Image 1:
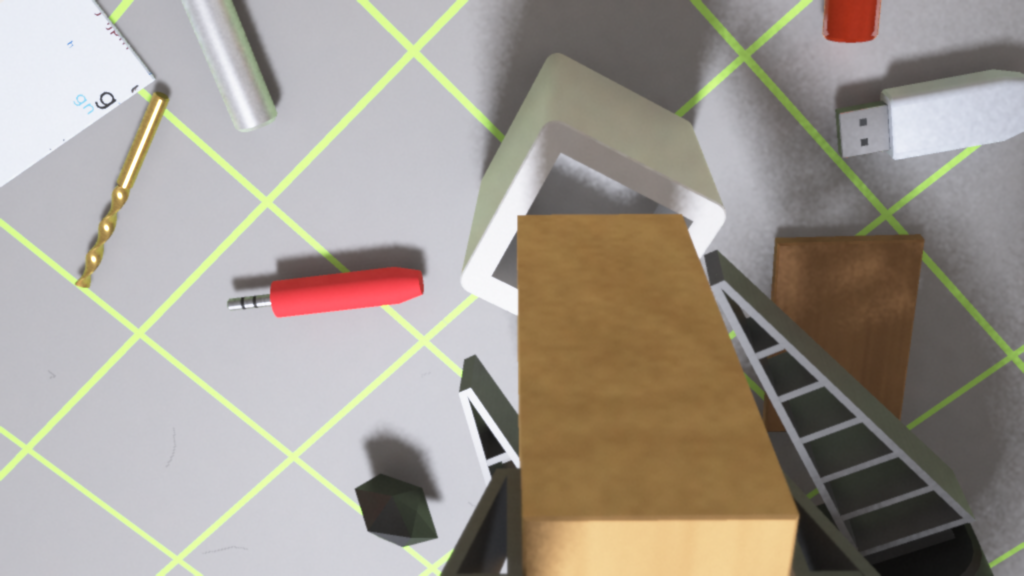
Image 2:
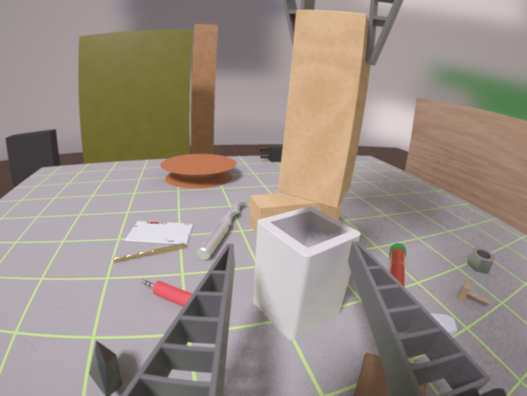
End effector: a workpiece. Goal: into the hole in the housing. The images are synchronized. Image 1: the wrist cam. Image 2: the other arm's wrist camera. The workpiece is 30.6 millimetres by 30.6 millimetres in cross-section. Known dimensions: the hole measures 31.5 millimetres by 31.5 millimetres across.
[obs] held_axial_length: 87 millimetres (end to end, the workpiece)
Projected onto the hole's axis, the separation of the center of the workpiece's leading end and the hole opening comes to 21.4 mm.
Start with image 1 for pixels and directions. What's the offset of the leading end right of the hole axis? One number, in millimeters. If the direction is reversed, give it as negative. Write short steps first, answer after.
Leading end at (596, 287), hole at (590, 249)
Gap along the axis ≈ 21.4 mm
Pushed straight in, it lands at (593, 243)
Its miss has a component of 3.7 px right
Scale that way ≈ 4.74 px/mm
Offset = 3.7 / 4.74 = 0.8 mm
=> 0.8
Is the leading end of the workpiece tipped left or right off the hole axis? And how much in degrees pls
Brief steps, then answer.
Leading end at (596, 287)
50 mm back along its center line: (622, 437)
If it were straight, that would be at (606, 430)
The difference has a component of 15.3 px right
At about 6.73 px/mm, that's 15.3 / 6.73 = 2.3 mm
Its tail end leans asin(2.3 / 50) = 3° that way, so its leading end points left
=> 3 deg left
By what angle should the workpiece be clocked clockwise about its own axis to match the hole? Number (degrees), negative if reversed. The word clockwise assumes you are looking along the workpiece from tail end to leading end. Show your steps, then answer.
Across its leading end, its midline runs from (519, 287) to (674, 286)
Matched to the hole, that would run from (528, 254) to (663, 318)
So it's rolled about 28° counterclockwise
=> 28
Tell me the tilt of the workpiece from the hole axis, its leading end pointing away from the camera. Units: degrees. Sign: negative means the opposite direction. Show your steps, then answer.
Leading end at (596, 287)
50 mm back along its center line: (622, 437)
If it were straight, that would be at (606, 430)
The difference has a component of 8.0 px away from the camera
At about 5.66 px/mm, that's 8.0 / 5.66 = 1.4 mm
Its tail end leans asin(1.4 / 50) = 2° that way, so its leading end points toward the camera
=> -2
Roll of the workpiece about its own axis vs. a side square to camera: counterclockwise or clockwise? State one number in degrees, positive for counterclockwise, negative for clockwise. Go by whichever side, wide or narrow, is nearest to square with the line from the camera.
-10
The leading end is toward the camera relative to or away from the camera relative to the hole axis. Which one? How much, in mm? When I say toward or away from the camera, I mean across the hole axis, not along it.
1.2 mm toward
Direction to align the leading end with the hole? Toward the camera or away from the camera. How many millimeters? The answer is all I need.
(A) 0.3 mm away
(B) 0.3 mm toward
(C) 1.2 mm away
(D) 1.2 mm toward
C
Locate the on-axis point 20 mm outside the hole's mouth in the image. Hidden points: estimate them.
(592, 289)
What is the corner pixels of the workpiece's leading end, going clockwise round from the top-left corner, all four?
(519, 216), (679, 214), (669, 353), (519, 354)
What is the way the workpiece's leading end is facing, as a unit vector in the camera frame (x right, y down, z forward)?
[0.00, -0.45, 0.89]
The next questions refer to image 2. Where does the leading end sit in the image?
(316, 190)
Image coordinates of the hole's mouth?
(309, 227)
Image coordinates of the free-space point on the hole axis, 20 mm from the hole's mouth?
(313, 193)
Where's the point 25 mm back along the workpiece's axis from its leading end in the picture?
(323, 144)
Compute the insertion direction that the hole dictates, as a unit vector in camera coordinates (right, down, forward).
[-0.05, 0.93, 0.37]
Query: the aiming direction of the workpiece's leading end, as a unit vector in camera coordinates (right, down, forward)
[-0.08, 0.91, 0.41]
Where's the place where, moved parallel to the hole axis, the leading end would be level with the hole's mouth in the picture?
(311, 226)
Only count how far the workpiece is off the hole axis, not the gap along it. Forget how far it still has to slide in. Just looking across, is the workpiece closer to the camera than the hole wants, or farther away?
farther away
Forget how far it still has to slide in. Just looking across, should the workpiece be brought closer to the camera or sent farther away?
closer
